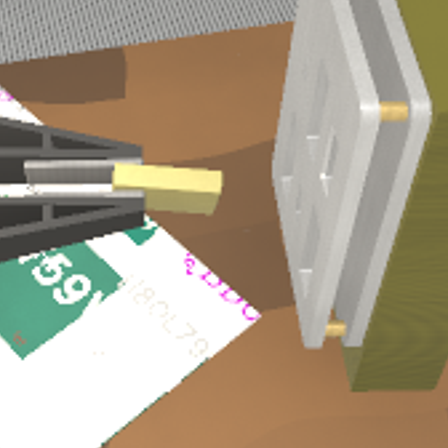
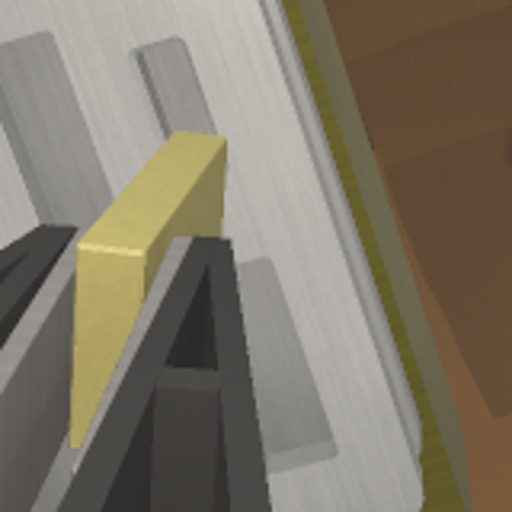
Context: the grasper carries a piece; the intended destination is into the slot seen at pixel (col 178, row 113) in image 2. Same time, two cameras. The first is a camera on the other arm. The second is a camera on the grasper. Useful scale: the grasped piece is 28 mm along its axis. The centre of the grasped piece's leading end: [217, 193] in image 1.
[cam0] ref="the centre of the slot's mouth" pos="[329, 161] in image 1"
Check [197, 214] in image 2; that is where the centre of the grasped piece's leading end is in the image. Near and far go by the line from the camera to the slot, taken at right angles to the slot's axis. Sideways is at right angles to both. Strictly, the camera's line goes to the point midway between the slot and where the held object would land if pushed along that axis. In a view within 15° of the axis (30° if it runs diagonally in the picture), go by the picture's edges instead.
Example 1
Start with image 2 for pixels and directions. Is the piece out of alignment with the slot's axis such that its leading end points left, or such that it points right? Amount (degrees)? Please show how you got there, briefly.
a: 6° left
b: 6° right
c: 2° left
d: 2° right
Leading end at [197, 214]
20 mm back along its center line: [137, 303]
If it were straight, that would be at [158, 310]
The difference has a component of 21.9 px left
At about 10.47 px/mm, that's 21.9 / 10.47 = 2.1 mm
Its back end leans asin(2.1 / 20) = 6° that way, so its leading end points right
So: b

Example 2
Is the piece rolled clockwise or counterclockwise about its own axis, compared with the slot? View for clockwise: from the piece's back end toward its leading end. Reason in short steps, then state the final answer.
Across its leading end, its midline runs from [170, 210] to [223, 217]
Matched to the slot, that would run from [172, 220] to [222, 207]
So it's rolled about 21° clockwise
So: clockwise
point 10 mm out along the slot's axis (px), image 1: [292, 162]
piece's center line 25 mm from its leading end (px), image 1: [125, 186]
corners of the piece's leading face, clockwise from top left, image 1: [222, 170], [221, 193], [212, 214], [213, 193]
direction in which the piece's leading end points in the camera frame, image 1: [1.00, 0.07, -0.05]
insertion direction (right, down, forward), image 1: [1.00, -0.03, -0.03]
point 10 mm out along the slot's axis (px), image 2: [163, 140]
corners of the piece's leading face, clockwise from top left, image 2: [175, 129], [228, 135], [219, 297], [166, 290]
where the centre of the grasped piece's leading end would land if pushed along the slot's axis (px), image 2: [237, 114]
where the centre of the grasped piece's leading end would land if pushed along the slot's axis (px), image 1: [333, 190]

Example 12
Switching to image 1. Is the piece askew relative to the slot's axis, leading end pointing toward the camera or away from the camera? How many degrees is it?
toward, 1°
